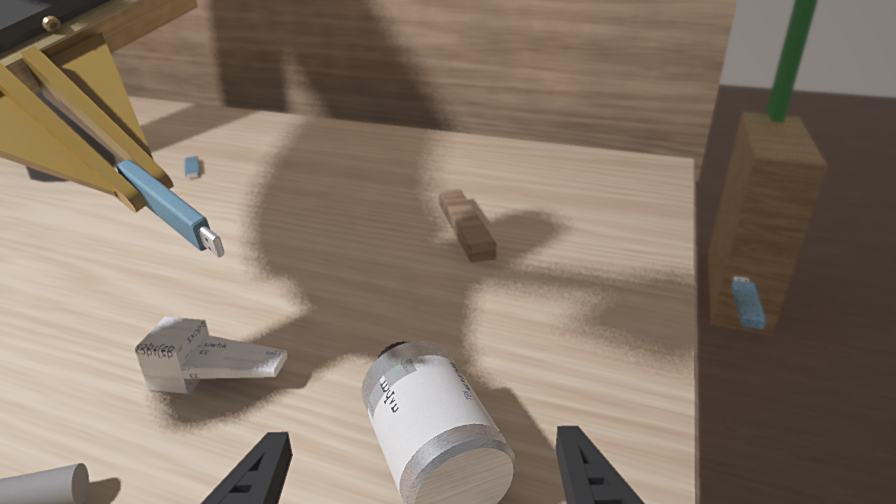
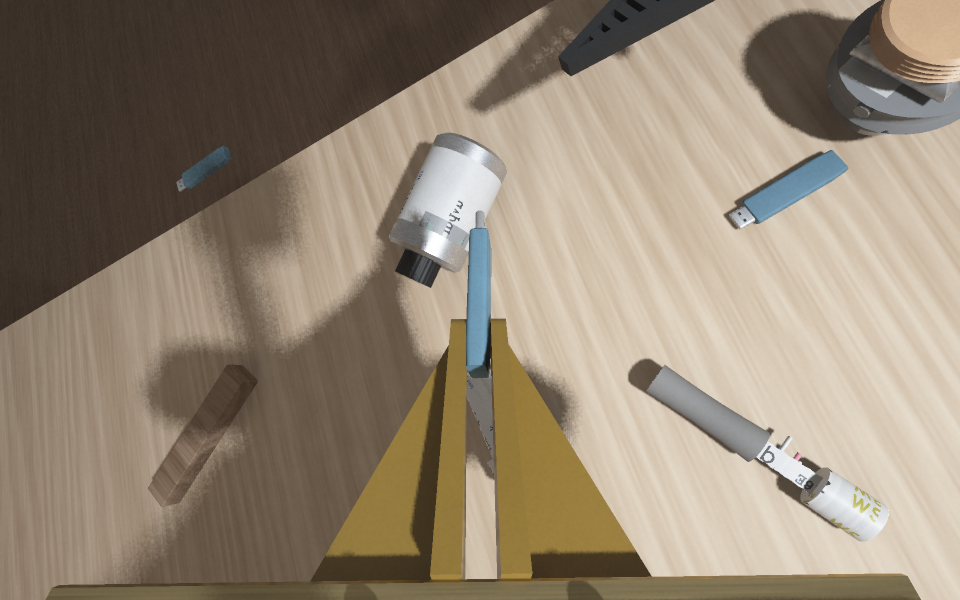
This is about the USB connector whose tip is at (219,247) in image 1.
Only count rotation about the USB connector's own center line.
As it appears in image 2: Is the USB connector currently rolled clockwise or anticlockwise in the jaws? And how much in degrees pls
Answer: 6° anticlockwise

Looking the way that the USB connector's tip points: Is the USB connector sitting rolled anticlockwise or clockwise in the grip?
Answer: anticlockwise

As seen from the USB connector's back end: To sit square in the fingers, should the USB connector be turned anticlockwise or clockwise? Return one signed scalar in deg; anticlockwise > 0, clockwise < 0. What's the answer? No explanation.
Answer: -6
